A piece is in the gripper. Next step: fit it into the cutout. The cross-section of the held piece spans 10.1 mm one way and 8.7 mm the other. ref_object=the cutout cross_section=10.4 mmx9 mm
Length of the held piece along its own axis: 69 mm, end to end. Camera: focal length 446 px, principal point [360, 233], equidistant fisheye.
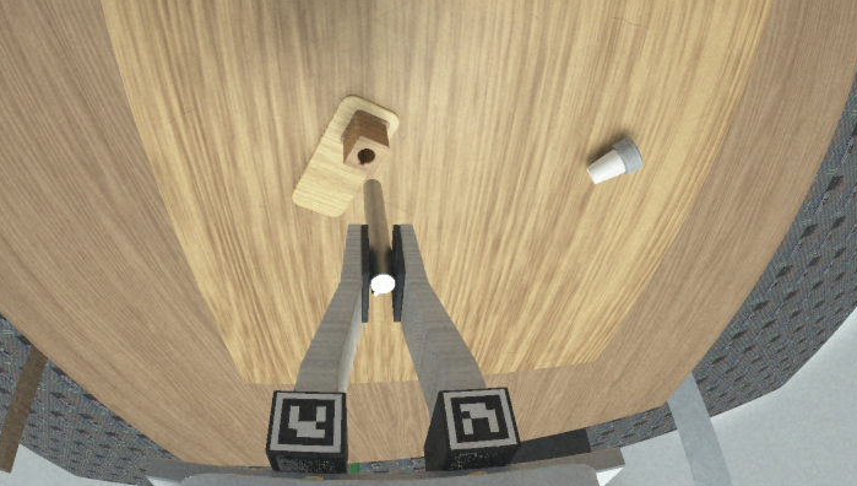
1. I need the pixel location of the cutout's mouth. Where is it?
[366, 156]
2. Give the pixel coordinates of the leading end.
[372, 187]
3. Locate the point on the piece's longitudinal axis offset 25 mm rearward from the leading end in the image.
[375, 215]
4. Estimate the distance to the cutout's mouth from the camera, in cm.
23.0 cm
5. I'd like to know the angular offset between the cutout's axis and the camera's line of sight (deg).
34
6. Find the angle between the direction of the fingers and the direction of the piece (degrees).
4
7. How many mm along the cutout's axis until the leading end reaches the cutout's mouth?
28 mm
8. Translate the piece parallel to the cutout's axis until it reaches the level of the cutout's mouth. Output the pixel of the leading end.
[369, 153]
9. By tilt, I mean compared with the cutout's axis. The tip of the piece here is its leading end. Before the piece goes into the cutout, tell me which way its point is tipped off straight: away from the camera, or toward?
Away
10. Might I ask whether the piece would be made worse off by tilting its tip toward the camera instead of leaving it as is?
No
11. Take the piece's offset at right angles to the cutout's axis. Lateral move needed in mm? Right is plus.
-2 mm
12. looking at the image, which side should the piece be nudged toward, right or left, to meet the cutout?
left
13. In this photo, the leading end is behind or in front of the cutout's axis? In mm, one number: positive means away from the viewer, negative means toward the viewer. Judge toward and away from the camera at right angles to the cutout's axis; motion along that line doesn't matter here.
-2
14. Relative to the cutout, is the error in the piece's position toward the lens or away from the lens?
Toward the lens
